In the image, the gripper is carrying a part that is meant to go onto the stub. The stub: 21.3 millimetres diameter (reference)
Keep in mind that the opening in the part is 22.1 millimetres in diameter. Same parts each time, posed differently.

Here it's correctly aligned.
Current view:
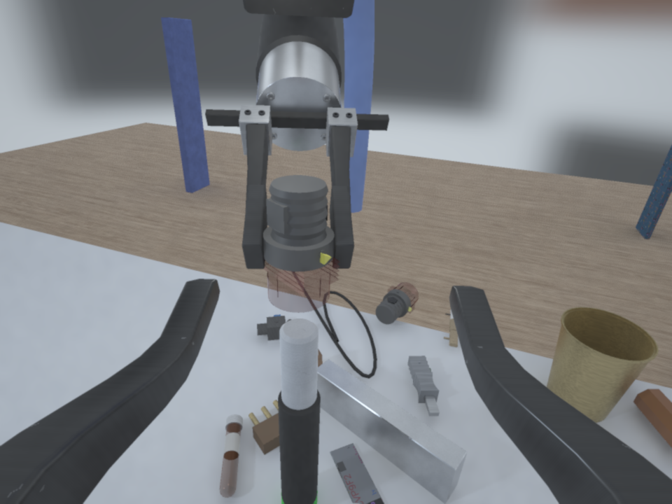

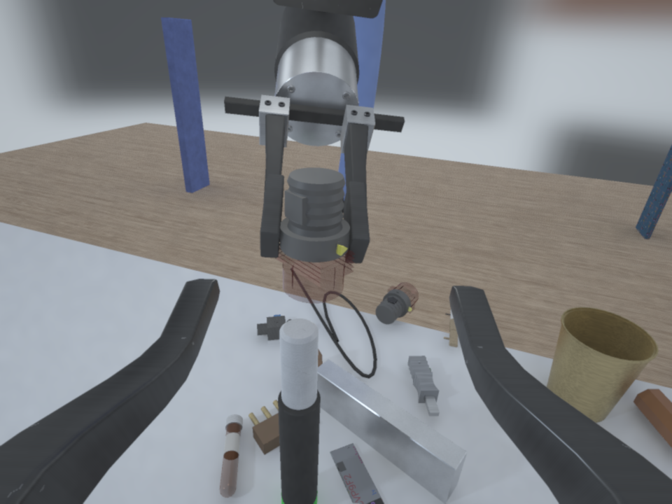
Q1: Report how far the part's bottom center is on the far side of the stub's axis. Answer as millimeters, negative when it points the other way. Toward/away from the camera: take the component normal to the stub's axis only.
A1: 3.7

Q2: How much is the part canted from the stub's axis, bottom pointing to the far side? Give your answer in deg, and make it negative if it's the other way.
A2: 0

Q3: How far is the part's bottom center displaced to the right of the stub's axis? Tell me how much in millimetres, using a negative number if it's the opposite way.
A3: 7.3

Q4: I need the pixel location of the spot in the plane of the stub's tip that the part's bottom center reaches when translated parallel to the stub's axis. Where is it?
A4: (312, 323)

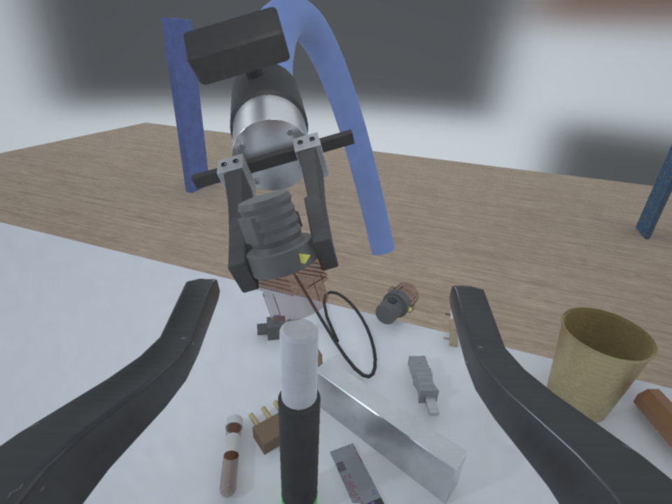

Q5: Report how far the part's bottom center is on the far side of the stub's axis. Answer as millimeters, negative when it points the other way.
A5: -0.2

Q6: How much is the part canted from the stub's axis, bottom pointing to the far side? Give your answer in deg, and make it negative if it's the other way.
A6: -11

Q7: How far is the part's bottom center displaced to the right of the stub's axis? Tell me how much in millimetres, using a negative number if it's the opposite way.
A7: 0.2

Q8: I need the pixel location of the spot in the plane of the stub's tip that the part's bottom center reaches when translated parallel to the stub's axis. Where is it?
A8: (299, 328)

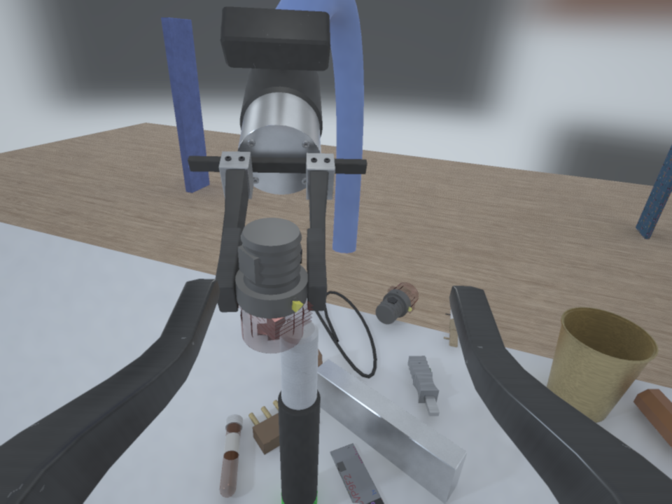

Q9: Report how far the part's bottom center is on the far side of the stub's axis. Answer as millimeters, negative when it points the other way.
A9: -6.8

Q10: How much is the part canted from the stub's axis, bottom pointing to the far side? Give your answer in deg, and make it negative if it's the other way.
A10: 5

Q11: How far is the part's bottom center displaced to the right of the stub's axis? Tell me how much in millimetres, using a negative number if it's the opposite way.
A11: -13.8

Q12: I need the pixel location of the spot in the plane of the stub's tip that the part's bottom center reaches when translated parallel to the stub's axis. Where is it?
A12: (273, 337)

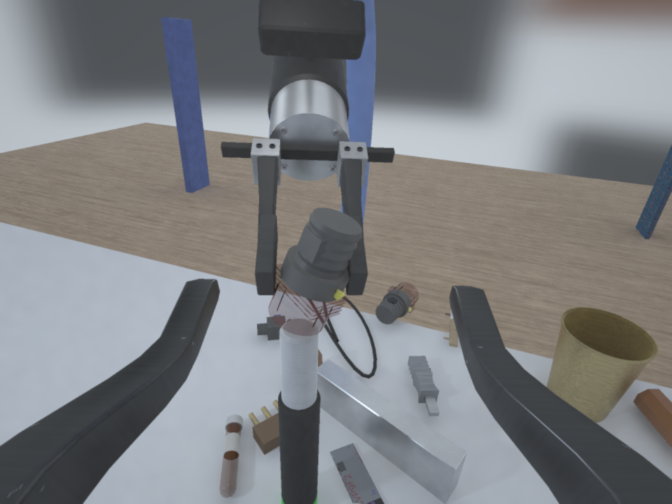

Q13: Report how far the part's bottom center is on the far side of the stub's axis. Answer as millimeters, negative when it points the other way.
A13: 1.6

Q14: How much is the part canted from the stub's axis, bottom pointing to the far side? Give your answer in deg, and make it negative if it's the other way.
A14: 2

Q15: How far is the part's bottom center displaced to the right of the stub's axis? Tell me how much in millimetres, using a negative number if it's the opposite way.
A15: -1.3

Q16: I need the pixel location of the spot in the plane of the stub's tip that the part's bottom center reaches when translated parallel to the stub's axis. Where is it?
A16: (296, 326)

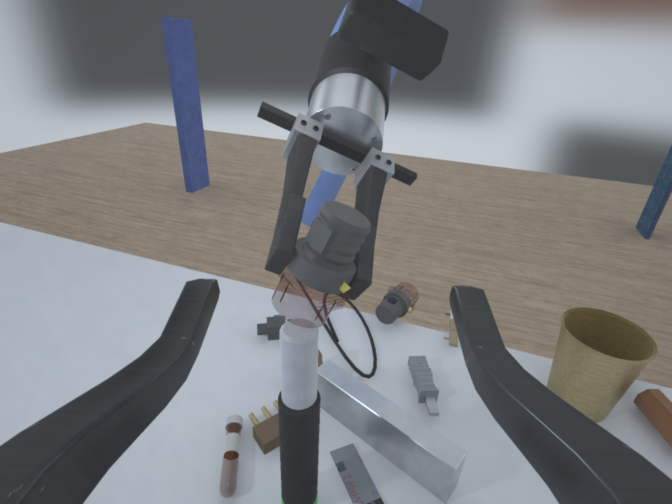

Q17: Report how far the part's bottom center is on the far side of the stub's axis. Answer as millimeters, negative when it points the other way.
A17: 3.6

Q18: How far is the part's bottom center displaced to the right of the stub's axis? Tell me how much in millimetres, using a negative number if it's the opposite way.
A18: 0.1

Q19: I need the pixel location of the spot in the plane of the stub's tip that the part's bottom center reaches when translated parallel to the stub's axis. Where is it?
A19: (299, 324)

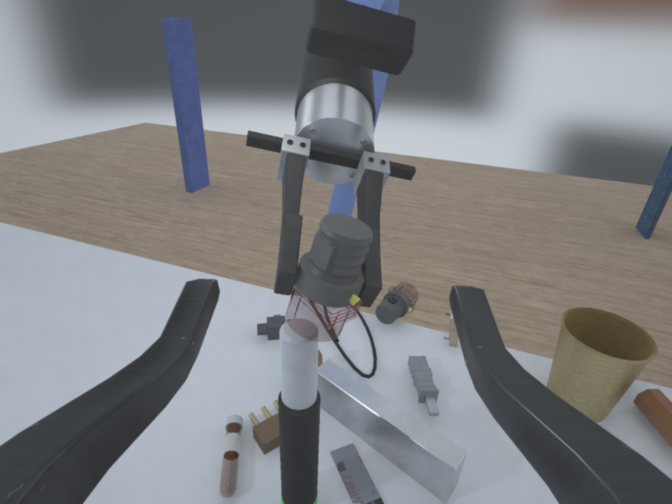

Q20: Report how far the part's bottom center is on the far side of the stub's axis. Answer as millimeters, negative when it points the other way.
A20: 0.6

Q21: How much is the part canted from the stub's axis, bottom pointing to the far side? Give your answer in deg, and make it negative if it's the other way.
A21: 2

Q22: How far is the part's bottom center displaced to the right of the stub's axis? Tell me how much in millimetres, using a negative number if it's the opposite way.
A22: 8.0

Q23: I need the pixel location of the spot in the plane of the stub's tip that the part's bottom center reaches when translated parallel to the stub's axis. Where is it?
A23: (313, 327)

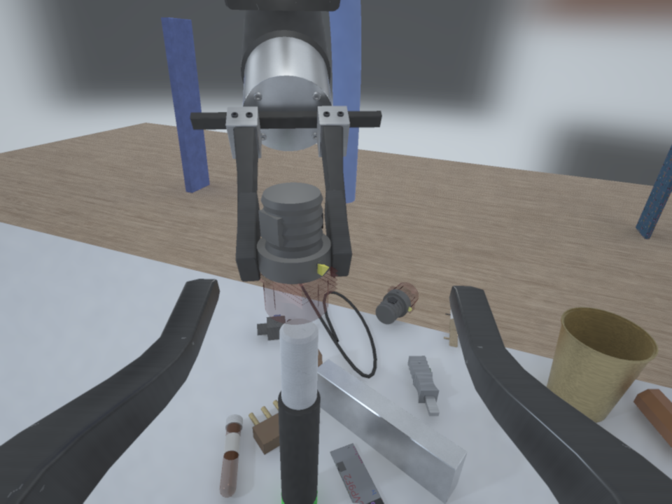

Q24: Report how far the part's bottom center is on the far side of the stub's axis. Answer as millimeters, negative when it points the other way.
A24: -7.2

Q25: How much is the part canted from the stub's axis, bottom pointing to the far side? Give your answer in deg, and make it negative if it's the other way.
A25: 2

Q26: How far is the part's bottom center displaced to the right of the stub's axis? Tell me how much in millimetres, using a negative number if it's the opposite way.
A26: -1.1

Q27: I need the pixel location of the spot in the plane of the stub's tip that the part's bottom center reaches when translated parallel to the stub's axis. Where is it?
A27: (297, 337)
